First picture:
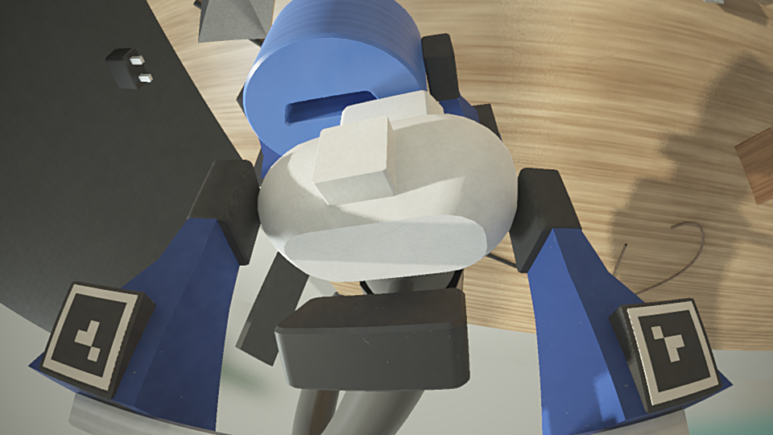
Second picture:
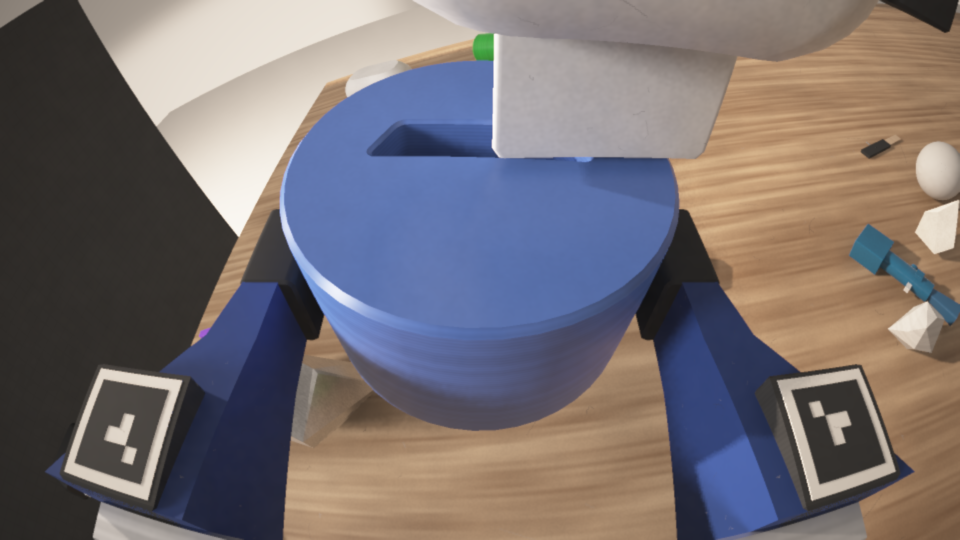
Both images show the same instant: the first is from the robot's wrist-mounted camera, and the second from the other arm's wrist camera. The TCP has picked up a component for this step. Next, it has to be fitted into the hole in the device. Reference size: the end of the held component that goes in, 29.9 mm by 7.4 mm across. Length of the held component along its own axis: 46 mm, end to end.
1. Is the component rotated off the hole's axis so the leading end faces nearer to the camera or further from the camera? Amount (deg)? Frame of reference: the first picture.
further, 2 deg
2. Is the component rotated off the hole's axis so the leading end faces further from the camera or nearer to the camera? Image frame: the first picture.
further
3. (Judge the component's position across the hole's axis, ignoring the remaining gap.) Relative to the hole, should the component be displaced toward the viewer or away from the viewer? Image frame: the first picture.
Away from the viewer
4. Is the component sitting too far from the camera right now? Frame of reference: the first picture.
No
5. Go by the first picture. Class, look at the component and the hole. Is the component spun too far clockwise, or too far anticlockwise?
anticlockwise
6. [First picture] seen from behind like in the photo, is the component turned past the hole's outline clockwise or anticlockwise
anticlockwise
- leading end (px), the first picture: (387, 107)
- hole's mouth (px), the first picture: (330, 107)
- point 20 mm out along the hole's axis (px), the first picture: (321, 160)
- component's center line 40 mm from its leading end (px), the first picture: (384, 230)
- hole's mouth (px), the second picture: (480, 137)
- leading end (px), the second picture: (598, 141)
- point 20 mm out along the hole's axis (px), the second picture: (479, 3)
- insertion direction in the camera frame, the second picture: [0.00, 0.59, 0.81]
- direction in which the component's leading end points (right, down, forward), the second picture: [0.00, 0.62, 0.78]
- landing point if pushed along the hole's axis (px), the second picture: (597, 150)
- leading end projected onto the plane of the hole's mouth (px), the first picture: (387, 104)
